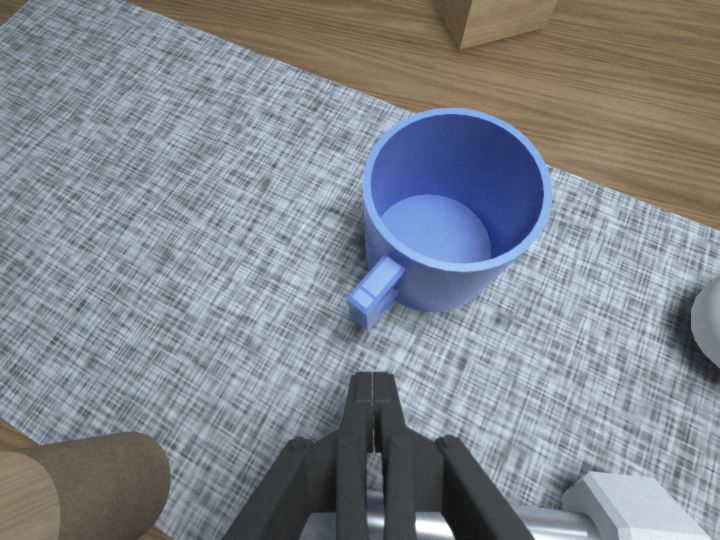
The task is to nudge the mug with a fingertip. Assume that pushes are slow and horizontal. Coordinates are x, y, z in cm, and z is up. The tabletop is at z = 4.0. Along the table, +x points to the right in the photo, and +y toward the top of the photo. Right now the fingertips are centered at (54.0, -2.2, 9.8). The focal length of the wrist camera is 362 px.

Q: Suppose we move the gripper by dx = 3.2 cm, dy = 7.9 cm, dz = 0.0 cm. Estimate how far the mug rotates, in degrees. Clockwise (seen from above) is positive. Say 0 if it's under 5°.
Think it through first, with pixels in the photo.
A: The push goes from (372, 395) to (435, 223).
In the photo, it goes mostly up.
The center of mass is at (432, 234). Projected to the push's height, it's at (440, 213).
The push's line passes through the center of mass.
Pushing up, through the center of mass, slides it with almost no turn.
Answer: 0

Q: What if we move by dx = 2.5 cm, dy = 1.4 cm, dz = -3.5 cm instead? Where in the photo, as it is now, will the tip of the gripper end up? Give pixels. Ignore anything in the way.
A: (419, 366)

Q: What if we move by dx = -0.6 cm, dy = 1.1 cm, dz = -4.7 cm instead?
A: (360, 373)

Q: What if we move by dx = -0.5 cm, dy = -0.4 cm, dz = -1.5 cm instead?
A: (361, 403)

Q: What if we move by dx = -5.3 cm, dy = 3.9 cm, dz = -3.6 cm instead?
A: (276, 320)
